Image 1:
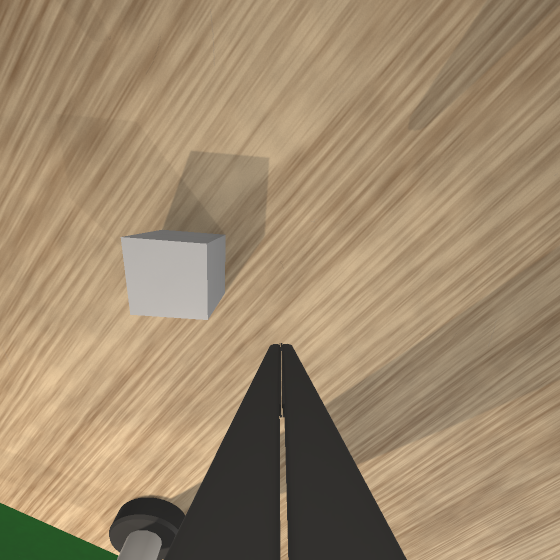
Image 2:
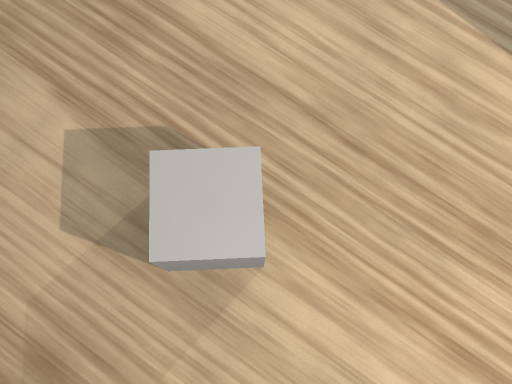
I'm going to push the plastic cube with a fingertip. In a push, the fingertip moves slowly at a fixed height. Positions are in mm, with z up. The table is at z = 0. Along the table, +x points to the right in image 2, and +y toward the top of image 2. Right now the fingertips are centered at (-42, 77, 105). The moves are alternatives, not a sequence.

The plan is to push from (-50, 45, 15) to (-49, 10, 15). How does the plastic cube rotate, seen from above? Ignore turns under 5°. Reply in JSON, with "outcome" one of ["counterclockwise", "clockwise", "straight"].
{"outcome": "straight"}

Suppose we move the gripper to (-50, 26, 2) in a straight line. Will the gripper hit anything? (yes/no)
yes

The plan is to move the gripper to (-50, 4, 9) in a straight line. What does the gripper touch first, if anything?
The plastic cube
